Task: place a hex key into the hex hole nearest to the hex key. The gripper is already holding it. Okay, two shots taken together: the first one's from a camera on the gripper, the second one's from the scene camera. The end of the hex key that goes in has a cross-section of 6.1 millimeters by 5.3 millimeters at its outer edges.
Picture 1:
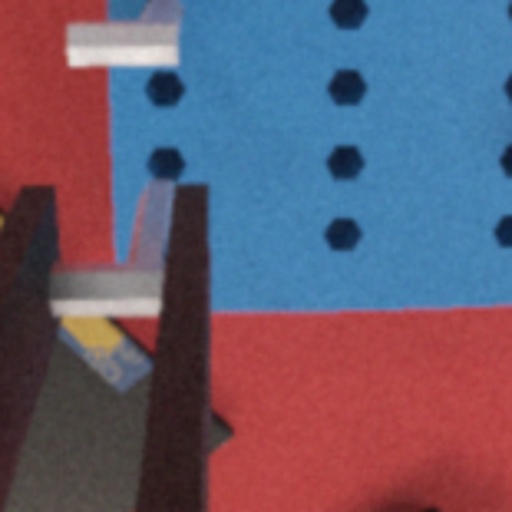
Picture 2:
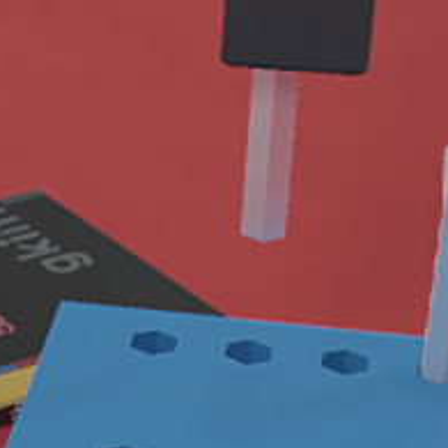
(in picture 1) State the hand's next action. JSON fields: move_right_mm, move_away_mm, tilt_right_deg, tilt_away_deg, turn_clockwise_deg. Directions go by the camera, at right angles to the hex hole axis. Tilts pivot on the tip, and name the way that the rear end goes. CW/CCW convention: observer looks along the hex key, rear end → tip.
{"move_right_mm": 0.0, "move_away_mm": 0.6, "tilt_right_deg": 0, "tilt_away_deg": 0, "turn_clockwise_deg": 1}
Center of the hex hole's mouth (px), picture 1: [166, 164]
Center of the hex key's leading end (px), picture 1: [161, 197]
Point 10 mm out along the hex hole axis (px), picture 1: [163, 185]
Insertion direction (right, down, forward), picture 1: [0.04, -0.22, 0.97]
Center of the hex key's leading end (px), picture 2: [263, 232]
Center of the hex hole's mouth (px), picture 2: [248, 352]
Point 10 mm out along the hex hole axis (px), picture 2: [254, 283]
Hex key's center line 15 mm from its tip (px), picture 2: [272, 120]
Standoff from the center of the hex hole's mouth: 17.2 mm
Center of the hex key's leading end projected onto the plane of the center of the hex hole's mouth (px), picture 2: [253, 352]
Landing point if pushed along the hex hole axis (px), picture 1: [166, 161]
